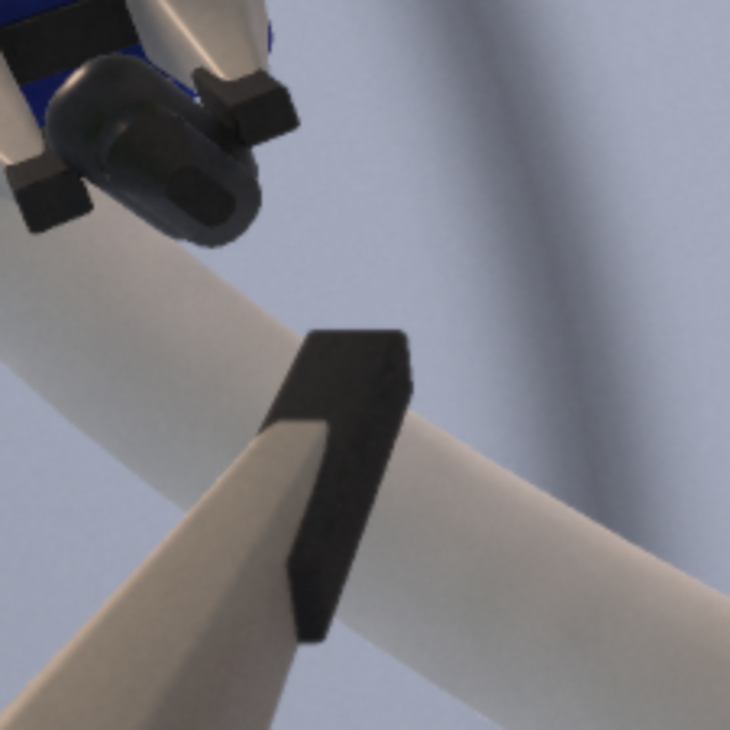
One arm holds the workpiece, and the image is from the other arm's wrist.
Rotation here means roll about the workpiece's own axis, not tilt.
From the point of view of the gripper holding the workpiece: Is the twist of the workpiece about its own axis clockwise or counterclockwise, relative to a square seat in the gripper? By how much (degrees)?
Clockwise, 28 deg
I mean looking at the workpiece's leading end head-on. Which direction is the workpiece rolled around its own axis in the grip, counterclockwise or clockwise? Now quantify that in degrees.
Counterclockwise, 28 deg
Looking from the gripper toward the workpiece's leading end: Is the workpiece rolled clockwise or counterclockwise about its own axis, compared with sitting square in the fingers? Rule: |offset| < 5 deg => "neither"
Clockwise
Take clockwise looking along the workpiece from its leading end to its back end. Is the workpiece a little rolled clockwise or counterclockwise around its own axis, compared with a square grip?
Counterclockwise
